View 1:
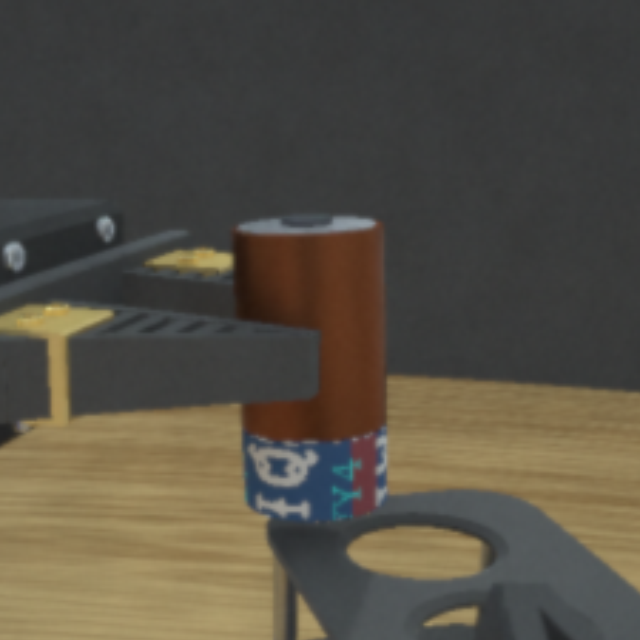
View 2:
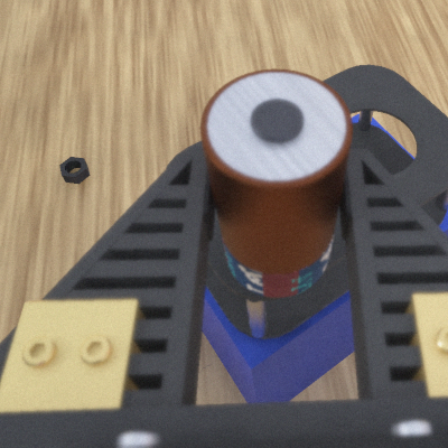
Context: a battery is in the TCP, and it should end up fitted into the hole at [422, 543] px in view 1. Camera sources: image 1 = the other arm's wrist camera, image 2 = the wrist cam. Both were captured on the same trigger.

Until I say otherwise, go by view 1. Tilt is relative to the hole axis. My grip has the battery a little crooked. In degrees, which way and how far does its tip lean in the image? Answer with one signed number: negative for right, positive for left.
-2°

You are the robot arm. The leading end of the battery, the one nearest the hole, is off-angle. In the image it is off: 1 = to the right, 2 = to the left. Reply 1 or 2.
1

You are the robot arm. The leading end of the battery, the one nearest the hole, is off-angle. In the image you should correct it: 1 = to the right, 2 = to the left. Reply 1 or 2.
2

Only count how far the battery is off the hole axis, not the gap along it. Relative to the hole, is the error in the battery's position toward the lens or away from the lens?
Away from the lens

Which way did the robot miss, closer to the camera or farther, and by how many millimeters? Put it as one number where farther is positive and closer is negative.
+5 mm

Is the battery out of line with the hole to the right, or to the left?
left
